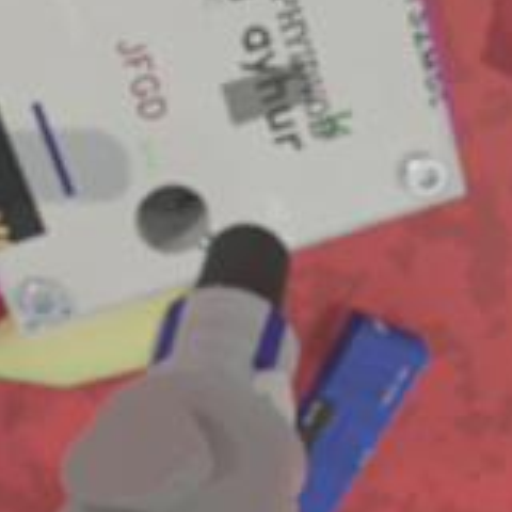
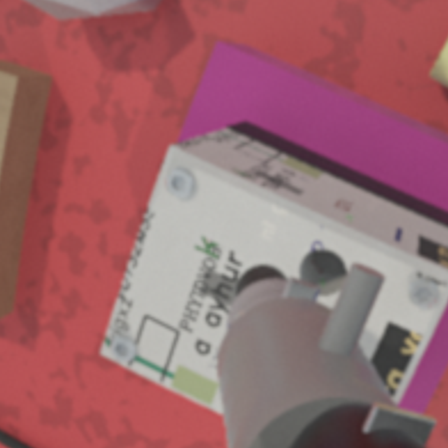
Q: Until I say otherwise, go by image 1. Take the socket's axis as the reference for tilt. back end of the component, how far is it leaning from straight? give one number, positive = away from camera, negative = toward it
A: +7°
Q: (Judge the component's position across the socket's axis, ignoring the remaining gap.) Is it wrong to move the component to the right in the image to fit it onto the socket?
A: Yes
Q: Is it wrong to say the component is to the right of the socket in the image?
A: No
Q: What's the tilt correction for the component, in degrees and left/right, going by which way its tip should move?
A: 18° left
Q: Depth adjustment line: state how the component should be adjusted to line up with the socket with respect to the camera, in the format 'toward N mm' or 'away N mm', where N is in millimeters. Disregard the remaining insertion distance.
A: away 1.3 mm
